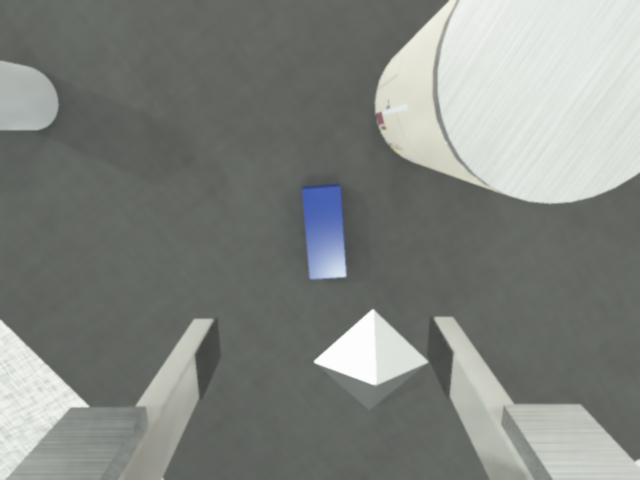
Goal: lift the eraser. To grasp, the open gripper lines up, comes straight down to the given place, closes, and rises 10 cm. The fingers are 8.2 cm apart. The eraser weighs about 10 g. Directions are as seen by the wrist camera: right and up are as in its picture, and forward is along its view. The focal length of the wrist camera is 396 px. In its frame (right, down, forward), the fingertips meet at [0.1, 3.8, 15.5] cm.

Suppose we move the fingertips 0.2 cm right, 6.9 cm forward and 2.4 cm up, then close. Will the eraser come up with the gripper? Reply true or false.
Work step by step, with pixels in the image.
Open fingertips: [253, 264] and [398, 263]
Their height above the table: 1.5 cm
Way in: clear.
Between the pads: nothing. They close 0.4 cm short of it.
Answer: false

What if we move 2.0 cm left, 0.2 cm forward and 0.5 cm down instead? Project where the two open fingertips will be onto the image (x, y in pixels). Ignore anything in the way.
[170, 347] and [376, 346]

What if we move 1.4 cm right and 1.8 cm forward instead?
[262, 327] and [449, 326]

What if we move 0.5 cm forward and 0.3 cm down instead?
[222, 341] and [424, 339]

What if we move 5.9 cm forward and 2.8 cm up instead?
[247, 259] and [398, 258]

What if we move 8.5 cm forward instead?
[254, 303] and [389, 302]

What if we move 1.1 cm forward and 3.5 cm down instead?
[226, 415] and [421, 414]

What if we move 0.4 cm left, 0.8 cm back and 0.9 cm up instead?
[202, 317] and [422, 316]
